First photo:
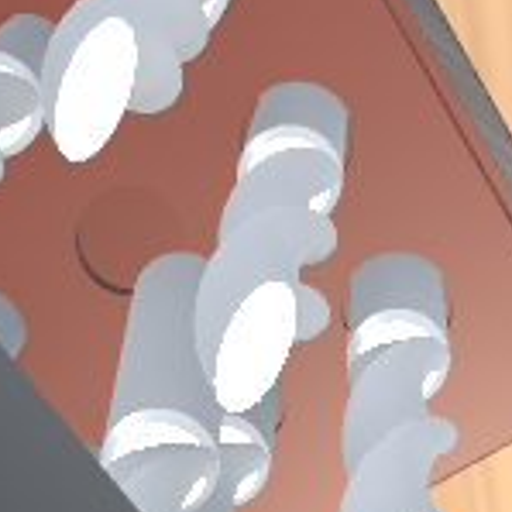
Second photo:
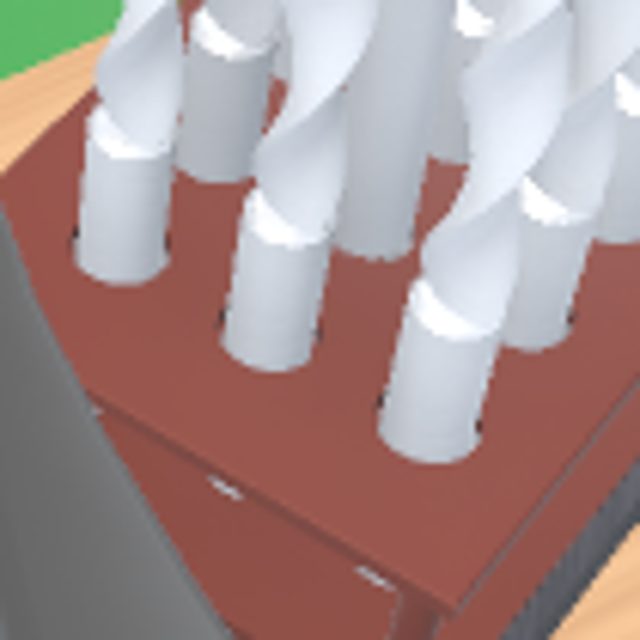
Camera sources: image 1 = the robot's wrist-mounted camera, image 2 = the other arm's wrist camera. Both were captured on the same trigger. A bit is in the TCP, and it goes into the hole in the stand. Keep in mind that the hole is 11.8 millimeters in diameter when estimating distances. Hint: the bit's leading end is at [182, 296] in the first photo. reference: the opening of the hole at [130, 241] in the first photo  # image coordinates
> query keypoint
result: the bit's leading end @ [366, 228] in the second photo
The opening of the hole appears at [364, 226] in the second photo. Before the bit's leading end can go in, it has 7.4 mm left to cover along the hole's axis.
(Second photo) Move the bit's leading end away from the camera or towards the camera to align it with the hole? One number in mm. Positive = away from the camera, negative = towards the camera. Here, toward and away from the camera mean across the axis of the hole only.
7.2
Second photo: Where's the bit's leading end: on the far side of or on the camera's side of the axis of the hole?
Camera's side
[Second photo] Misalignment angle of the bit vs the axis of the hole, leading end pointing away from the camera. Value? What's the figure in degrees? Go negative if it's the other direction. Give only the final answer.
4
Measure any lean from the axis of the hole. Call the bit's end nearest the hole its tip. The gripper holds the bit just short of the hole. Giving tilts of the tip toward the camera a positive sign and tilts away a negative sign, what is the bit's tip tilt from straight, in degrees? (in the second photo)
-4°
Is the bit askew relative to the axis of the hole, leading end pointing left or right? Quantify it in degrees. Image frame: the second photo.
1° right
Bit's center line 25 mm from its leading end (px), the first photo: [171, 379]
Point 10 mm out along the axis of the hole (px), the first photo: [120, 263]
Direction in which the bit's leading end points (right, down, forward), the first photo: [0.04, -0.45, 0.89]
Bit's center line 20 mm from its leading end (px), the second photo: [387, 112]
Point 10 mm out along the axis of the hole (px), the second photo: [377, 167]
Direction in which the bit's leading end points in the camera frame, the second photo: [0.08, 0.63, 0.77]
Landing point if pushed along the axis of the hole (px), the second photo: [357, 271]
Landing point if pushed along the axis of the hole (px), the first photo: [188, 279]
